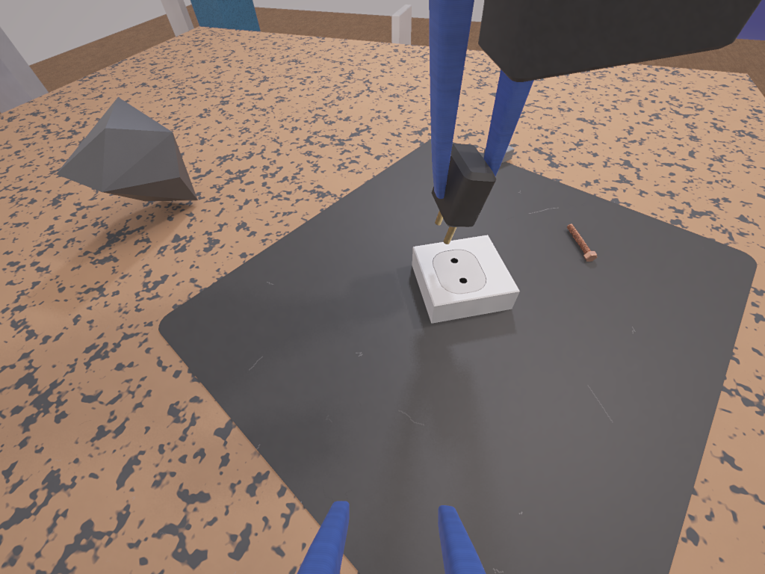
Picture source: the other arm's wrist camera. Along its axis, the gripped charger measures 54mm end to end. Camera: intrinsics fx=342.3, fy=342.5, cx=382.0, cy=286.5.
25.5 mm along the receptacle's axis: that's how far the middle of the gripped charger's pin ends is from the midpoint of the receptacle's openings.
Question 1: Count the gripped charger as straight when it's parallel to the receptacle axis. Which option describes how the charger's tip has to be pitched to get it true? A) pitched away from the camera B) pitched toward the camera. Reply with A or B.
A

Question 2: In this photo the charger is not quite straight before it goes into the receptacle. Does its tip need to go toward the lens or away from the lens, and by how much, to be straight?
Away from the lens, 5.3°

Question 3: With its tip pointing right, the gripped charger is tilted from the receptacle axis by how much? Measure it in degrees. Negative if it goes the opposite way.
-11.5

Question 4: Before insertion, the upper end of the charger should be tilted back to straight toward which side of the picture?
Left

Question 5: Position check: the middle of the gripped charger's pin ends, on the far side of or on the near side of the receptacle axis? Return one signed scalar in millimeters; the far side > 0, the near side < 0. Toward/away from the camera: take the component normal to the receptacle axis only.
7

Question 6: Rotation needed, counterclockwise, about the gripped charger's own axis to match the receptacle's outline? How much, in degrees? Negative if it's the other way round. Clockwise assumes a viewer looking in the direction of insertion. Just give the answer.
0.0
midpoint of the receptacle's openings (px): [458, 270]
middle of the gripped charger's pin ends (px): [441, 233]
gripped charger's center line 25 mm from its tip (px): [454, 201]
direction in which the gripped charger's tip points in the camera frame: [-0.19, 0.65, 0.74]
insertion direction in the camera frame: [0.03, 0.63, 0.78]
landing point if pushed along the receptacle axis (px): [438, 259]
